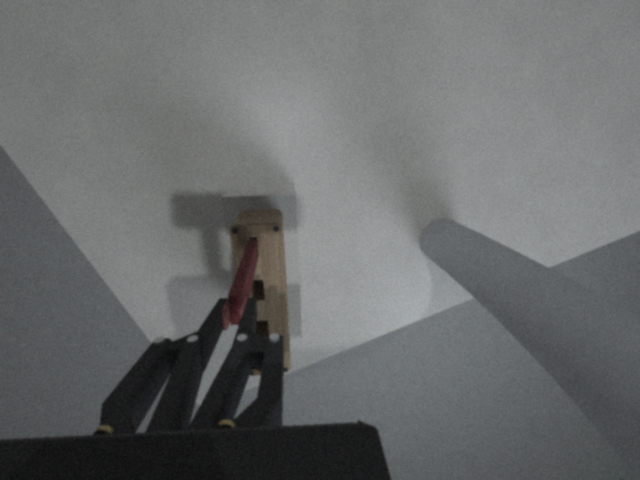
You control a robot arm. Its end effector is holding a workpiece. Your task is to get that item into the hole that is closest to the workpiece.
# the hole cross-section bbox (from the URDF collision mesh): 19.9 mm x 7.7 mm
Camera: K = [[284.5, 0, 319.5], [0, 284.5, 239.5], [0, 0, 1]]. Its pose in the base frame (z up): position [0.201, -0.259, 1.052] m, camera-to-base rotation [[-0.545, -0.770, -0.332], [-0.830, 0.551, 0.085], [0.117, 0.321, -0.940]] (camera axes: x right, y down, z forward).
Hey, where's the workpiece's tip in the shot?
(253, 250)

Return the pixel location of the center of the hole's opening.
(253, 247)

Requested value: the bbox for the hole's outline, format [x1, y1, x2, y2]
[248, 236, 258, 257]

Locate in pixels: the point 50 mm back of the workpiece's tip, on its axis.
(246, 273)

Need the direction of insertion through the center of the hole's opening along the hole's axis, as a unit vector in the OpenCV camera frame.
[-0.12, -0.32, 0.94]

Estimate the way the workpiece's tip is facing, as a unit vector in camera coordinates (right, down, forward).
[-0.12, -0.32, 0.94]

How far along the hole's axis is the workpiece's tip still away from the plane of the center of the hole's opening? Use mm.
Unclear at this size: roughly 0 to 12 mm. A closer look would help.

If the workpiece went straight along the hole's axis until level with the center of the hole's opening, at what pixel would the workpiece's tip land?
(253, 248)

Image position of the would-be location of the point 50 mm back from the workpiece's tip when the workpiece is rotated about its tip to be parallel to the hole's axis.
(246, 273)

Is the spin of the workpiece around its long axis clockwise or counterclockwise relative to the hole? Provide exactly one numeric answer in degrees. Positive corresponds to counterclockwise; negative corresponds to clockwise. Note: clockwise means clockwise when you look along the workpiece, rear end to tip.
-2

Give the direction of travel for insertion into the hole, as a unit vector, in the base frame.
[0.00, 0.00, -1.00]

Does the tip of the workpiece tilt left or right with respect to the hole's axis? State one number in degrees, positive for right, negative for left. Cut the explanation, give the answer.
0

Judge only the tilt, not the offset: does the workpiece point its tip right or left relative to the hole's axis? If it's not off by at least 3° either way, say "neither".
neither

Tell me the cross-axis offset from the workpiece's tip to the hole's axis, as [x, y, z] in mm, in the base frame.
[0.7, -0.5, 0.0]

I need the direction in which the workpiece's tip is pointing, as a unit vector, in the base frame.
[0.00, 0.00, -1.00]

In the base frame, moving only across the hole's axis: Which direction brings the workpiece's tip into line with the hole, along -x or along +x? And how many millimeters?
+x, 0.7 mm
